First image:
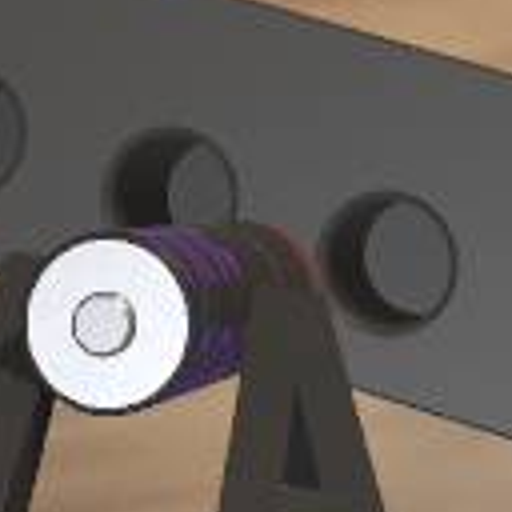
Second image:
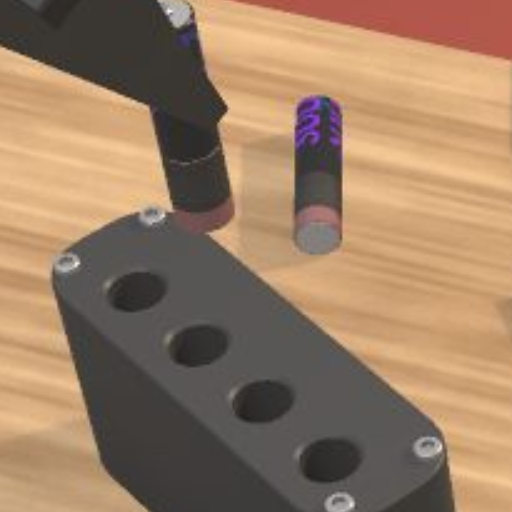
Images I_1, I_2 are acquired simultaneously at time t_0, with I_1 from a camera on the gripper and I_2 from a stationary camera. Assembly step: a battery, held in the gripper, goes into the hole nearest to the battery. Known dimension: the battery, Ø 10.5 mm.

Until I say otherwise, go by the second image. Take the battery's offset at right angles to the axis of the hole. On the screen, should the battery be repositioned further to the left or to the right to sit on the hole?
It should be repositioned further to the right.

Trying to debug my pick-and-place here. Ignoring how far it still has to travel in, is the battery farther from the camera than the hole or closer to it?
Farther

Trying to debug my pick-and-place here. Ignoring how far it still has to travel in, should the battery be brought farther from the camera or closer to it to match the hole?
Closer

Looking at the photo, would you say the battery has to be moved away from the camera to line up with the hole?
No
